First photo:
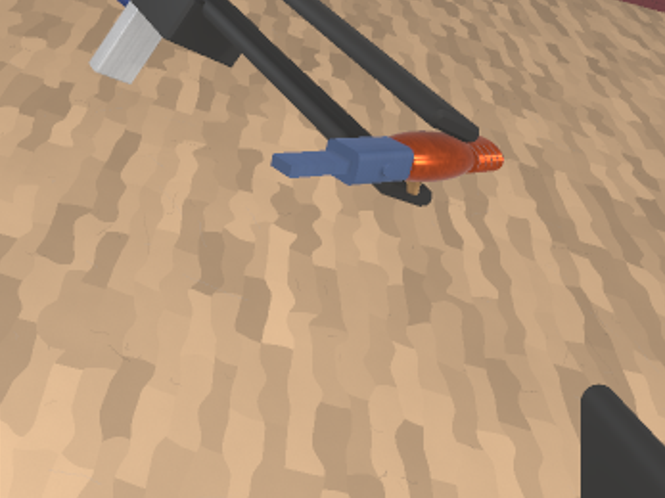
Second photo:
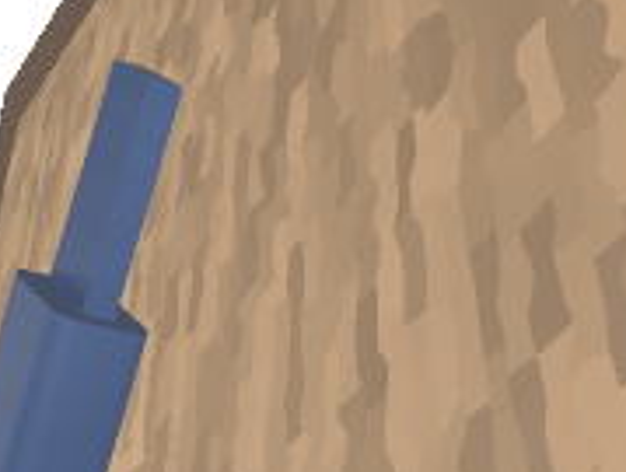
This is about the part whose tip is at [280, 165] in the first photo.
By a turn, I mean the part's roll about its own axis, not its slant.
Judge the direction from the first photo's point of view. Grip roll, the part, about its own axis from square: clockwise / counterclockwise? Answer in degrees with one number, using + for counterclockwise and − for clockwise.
14

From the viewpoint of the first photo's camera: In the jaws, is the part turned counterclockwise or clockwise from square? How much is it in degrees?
counterclockwise, 14 degrees

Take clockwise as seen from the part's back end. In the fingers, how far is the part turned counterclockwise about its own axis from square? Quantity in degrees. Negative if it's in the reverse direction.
-14

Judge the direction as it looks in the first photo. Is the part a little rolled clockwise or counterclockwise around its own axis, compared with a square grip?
counterclockwise
